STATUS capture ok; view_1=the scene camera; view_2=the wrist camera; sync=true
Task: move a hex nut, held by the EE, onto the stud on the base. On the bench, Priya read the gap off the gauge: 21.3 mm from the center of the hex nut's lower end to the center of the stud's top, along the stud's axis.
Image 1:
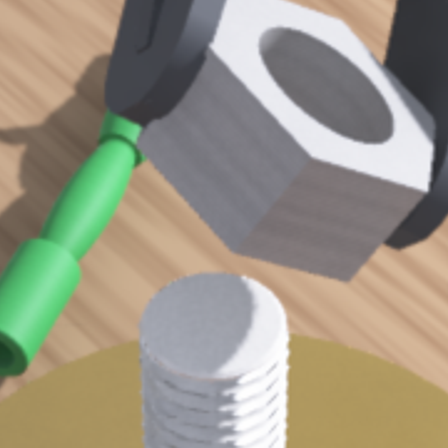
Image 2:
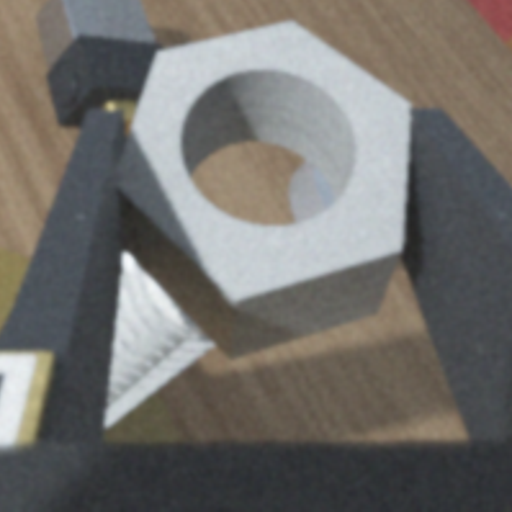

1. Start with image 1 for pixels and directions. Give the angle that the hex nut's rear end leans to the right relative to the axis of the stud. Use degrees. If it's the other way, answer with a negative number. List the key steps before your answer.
Leading end at x=250, y=179
10 mm back along its center line: x=295, y=124
If it were straight, that would be at x=251, y=121
The difference has a component of 44.2 px to the right
At about 8.03 px/mm, that's 44.2 / 8.03 = 5.5 mm
Its rear end leans asin(5.5 / 10) = 33° that way, so its leading end points to the left
So: 33
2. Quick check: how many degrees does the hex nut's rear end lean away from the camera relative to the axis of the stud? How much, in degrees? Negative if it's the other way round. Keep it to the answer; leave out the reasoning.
9
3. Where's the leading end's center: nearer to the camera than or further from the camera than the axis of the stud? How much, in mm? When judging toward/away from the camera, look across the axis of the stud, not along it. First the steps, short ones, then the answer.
Image 1: leading end at x=250, y=179, stud at x=213, y=321
Image 2: leading end at x=259, y=211, stud at x=199, y=266
Let g be the gap along the axis, d the offset away from image 1's camera, and s the offset to the right in image 1
s ≈ 4.9 mm
In image 1 it looks 18.0 mm out along the axis: 0.68 g + 0.73 d - 0.01 s = 18.0
In image 2 it looks 10.2 mm out along the axis: 0.71 g - 0.52 d - 0.48 s = 10.2
Solving: g = 21.3 mm, d = 4.9 mm
So: Further, 4.9 mm
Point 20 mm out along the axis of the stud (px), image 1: x=212, y=213
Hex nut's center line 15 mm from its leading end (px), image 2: x=266, y=150
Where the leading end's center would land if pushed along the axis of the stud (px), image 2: x=171, y=287
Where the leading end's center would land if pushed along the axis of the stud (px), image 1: x=249, y=294
